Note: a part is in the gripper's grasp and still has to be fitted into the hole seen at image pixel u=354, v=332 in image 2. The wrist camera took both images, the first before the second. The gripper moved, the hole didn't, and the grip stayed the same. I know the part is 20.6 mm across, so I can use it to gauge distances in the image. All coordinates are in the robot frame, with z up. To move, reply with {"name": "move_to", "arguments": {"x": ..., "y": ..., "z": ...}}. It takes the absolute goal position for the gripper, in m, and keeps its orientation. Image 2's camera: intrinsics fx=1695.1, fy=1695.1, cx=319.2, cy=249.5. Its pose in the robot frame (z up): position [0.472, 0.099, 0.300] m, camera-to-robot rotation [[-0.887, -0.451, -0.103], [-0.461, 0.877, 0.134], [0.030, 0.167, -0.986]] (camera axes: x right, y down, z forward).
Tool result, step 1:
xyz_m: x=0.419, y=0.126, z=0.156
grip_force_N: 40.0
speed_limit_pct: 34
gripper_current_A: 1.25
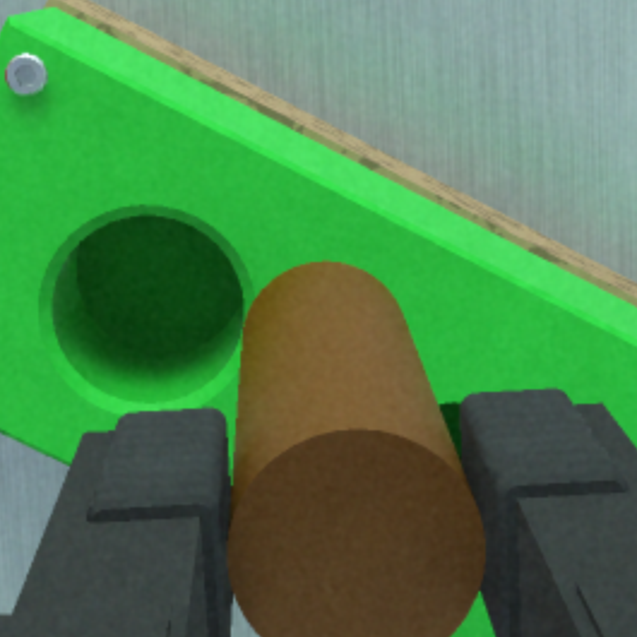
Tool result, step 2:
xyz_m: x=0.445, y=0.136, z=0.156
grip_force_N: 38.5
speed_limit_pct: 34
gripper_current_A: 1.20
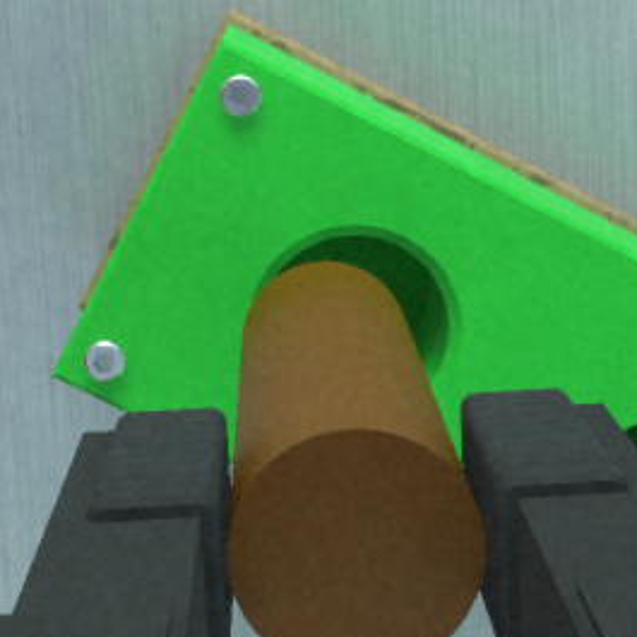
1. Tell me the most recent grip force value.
38.5 N
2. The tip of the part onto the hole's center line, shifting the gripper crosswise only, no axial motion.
{"name": "move_to", "arguments": {"x": 0.440, "y": 0.136, "z": 0.156}}
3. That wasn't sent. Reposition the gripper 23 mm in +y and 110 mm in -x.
{"name": "move_to", "arguments": {"x": 0.335, "y": 0.159, "z": 0.156}}
